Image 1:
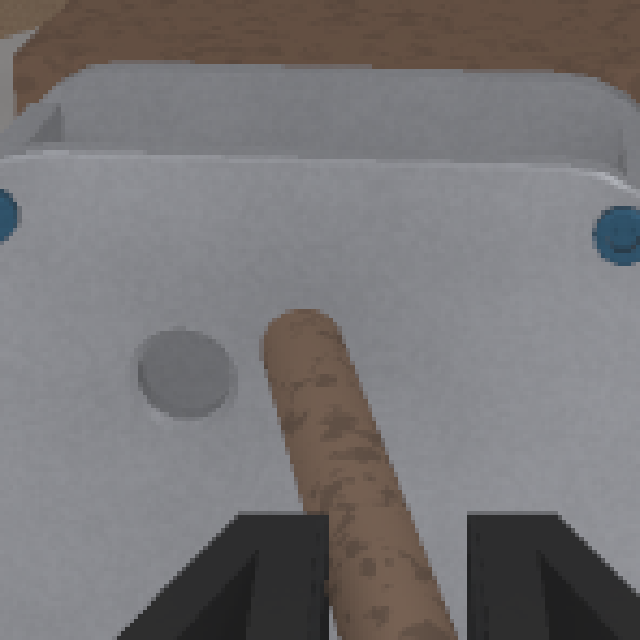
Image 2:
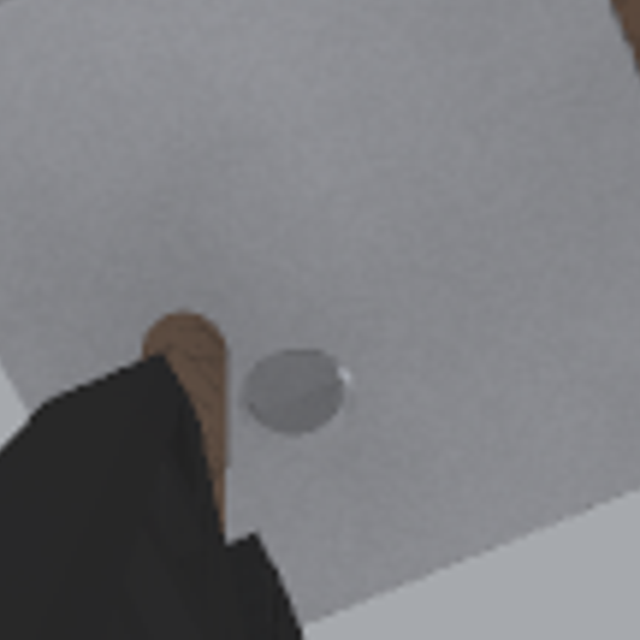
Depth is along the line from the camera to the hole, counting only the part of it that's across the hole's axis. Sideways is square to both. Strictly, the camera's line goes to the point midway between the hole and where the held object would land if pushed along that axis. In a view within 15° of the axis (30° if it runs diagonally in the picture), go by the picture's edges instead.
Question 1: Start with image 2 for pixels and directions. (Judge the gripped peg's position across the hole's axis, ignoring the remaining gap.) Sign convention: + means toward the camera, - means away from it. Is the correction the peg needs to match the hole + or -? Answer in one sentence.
The correction is -.

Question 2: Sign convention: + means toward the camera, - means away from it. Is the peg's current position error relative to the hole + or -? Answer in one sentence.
The error is +.

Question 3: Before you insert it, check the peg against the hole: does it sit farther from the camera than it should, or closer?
Closer

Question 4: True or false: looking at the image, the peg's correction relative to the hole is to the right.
True

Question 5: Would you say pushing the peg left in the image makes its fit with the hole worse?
Yes

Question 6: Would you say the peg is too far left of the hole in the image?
Yes

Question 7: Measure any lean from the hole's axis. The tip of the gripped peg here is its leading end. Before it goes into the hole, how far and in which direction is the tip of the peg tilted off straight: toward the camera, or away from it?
15° away from the camera

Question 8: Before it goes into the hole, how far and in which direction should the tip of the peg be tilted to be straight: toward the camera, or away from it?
15° toward the camera
